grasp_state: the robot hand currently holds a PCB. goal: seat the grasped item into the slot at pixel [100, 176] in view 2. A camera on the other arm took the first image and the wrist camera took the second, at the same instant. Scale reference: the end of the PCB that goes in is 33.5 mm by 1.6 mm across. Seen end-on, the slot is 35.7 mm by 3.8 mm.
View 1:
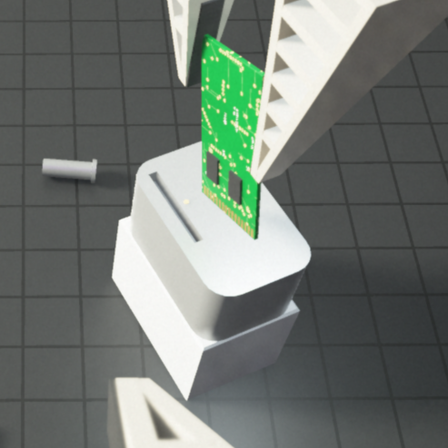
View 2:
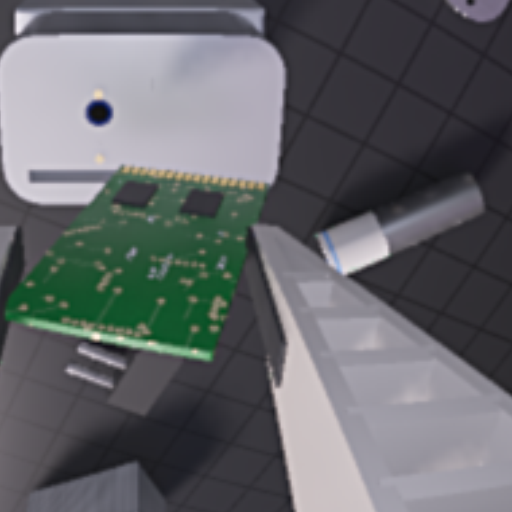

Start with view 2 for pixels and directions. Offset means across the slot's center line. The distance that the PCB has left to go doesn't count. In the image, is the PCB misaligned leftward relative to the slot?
No

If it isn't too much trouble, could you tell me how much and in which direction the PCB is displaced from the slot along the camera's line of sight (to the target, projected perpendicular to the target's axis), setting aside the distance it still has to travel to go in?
6 mm toward the camera

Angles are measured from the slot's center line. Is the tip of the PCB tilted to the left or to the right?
The tip is tilted to the right.
